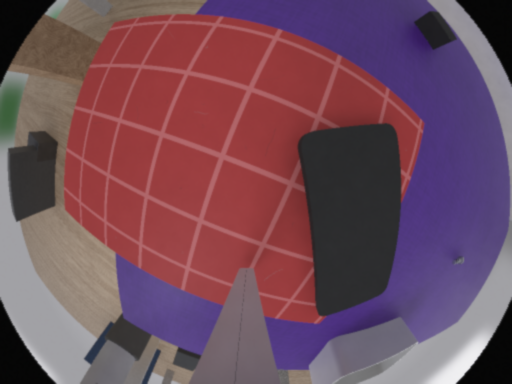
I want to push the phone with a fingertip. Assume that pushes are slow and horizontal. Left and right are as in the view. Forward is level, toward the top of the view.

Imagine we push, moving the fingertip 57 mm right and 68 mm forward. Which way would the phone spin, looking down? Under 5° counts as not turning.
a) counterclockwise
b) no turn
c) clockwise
c

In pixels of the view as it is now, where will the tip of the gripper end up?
(334, 178)
